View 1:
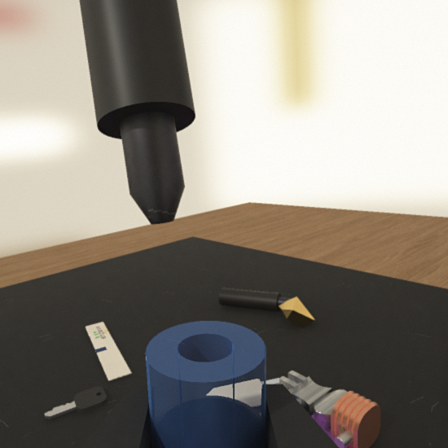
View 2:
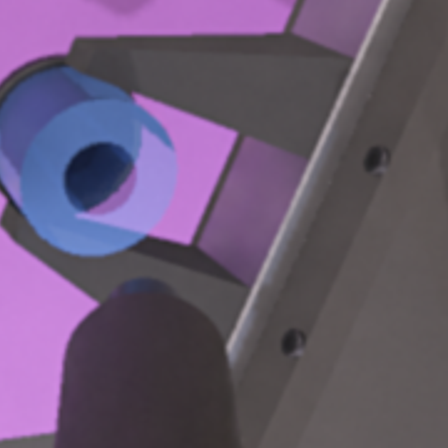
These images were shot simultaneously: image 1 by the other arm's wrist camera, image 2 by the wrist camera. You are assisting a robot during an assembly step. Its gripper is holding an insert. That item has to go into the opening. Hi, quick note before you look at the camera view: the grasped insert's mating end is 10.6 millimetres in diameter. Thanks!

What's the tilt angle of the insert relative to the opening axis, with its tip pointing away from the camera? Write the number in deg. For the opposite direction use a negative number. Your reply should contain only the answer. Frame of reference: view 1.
-17
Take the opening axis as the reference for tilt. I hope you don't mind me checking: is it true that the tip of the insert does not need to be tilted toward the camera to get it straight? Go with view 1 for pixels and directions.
Yes
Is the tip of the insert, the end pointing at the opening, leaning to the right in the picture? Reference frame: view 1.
Yes
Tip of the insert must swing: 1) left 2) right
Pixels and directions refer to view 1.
1
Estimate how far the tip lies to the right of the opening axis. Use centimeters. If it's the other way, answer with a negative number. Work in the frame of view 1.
-0.7
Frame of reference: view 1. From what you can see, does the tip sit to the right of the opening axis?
No
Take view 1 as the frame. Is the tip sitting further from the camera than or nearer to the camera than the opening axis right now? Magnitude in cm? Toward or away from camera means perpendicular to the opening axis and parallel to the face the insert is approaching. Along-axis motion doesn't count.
0.0 cm
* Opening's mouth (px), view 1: [205, 346]
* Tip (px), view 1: [162, 222]
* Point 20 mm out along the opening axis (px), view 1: [202, 253]
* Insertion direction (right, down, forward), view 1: [0.03, 0.98, 0.20]
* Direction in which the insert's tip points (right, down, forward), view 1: [0.16, 0.98, -0.08]
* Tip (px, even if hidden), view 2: [143, 295]
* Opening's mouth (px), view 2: [100, 178]
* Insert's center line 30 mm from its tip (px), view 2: [147, 414]
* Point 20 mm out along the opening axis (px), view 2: [143, 224]
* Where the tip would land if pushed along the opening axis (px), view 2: [86, 225]
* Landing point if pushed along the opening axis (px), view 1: [169, 350]
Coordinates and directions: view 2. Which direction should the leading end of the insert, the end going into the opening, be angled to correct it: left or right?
left
